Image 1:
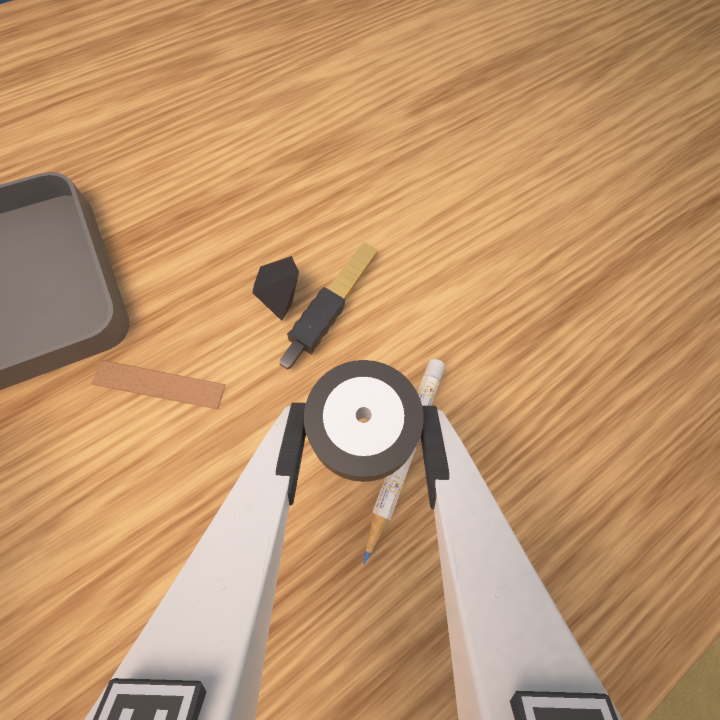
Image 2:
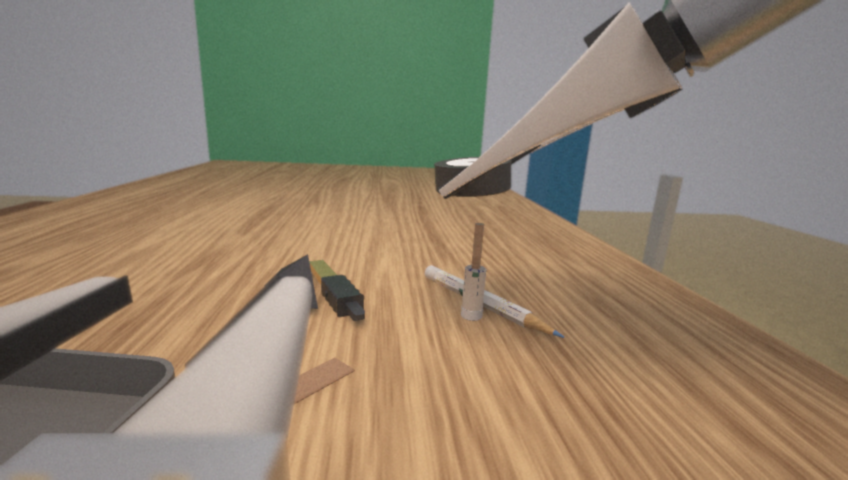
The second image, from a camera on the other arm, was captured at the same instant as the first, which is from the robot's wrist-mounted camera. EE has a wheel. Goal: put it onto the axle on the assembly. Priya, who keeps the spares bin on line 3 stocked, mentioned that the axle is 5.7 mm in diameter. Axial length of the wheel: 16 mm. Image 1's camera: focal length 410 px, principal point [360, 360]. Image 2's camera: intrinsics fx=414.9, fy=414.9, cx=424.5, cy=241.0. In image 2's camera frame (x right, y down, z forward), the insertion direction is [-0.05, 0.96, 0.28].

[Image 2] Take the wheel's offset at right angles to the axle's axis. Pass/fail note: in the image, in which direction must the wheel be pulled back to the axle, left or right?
Right
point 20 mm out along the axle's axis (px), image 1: [389, 431]
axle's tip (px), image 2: [479, 223]
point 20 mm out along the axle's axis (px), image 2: [482, 191]
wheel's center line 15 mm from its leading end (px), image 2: [472, 162]
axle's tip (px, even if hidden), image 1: [382, 437]
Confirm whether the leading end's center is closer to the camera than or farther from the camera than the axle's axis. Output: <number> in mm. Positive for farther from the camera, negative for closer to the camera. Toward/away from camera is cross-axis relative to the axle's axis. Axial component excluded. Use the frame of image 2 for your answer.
-9.2
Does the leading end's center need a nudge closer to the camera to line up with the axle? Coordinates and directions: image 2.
no
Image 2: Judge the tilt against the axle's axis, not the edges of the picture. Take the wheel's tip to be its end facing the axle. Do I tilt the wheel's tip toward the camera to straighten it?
Yes.
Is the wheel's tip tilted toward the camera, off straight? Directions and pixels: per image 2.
No.
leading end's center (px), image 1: [363, 425]
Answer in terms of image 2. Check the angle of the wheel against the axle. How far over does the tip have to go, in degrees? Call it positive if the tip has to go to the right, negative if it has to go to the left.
-6°
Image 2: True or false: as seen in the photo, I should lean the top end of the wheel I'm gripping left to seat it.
False
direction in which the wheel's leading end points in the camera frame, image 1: [0.00, 0.39, 0.92]
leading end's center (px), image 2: [473, 189]
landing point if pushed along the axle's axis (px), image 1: [359, 433]
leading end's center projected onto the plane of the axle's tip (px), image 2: [470, 226]
